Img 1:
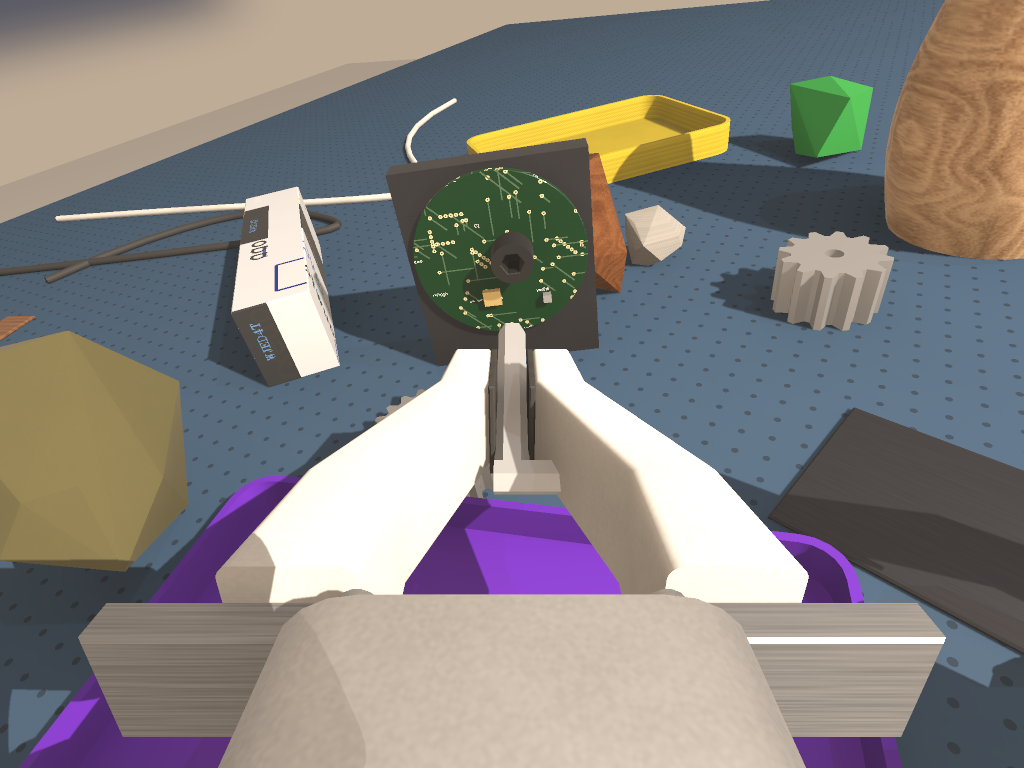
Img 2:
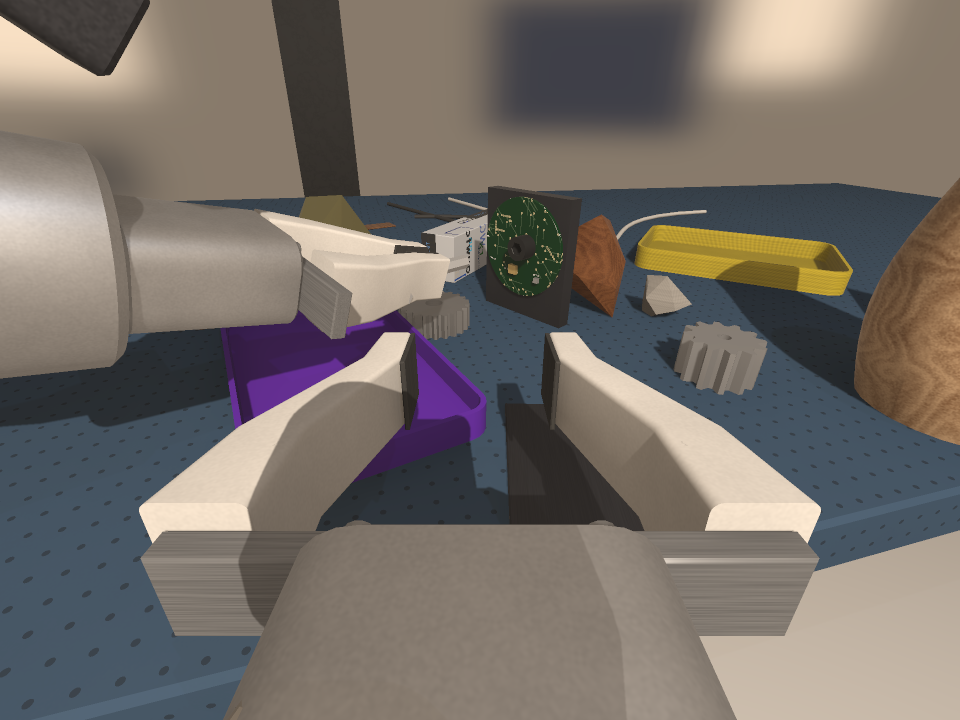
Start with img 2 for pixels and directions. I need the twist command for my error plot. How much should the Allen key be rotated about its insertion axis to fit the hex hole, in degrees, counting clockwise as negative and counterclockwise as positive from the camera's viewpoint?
8°

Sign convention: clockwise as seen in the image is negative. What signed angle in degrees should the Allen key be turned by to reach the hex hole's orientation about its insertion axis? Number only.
8

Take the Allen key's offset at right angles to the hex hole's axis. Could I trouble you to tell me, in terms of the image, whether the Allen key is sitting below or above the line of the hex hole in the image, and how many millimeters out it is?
Above, 0.6 mm

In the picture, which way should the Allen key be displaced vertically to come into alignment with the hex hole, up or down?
Down

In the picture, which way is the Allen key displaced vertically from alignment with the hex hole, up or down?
Up
